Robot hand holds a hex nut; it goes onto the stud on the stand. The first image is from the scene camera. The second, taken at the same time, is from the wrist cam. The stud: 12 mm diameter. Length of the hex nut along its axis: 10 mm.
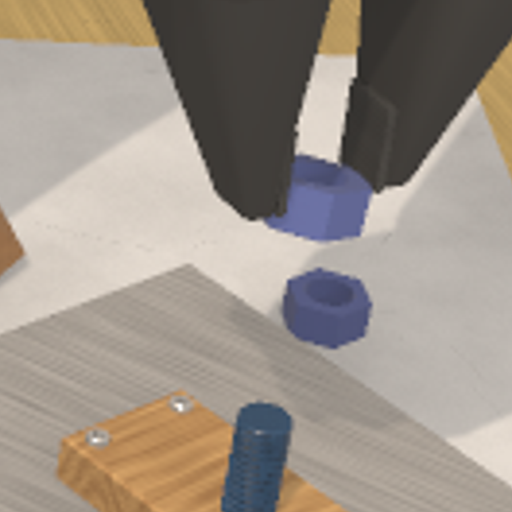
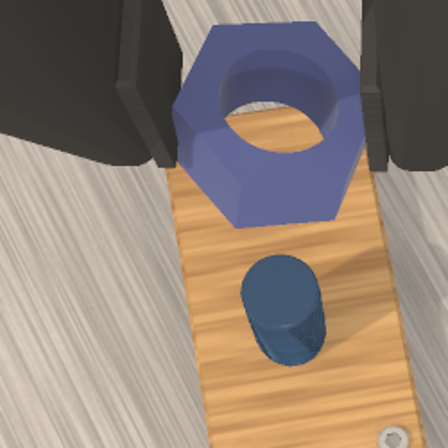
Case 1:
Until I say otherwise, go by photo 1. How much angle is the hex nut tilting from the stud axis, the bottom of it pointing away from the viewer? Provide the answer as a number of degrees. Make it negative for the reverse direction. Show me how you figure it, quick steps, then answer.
If it were straight, the hex nut would be seen about 59° from end-on
It's seen about 71° from end-on
Its back end leans 71 - 59 = 12° away from the viewer, so its bottom points toward the viewer
Final answer: -12
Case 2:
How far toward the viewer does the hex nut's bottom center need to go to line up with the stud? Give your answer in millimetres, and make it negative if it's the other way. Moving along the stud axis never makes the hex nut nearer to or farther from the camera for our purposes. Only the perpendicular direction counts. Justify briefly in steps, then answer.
Photo 1: bottom at (305, 221), stud at (265, 417)
Photo 2: bottom at (271, 149), stud at (280, 290)
Let g be the gap along the axis, d the offset away from photo 1's camera, and s the offset to the right in photo 1
s ≈ 0.3 mm
In photo 1 it looks 39.3 mm out along the axis: 0.82 g + 0.57 d = 39.3
In photo 2 it looks 3.0 mm across the axis (right is positive): 0.81 d + 0.58 s = 3.0
Solving: g = 45.5 mm, d = 3.5 mm
Final answer: 3.5
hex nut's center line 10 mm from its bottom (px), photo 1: (317, 174)
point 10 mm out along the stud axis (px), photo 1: (273, 377)
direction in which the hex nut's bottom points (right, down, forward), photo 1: [-0.15, 0.89, 0.44]
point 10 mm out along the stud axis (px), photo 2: (274, 269)
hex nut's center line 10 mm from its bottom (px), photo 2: (279, 101)
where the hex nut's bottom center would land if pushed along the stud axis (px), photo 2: (296, 274)
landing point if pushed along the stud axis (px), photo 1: (269, 408)
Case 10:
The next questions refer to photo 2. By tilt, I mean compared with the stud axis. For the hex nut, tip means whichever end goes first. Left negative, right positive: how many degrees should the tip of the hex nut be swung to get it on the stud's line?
11°
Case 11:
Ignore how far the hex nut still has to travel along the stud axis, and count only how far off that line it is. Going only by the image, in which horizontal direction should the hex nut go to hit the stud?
Leftward
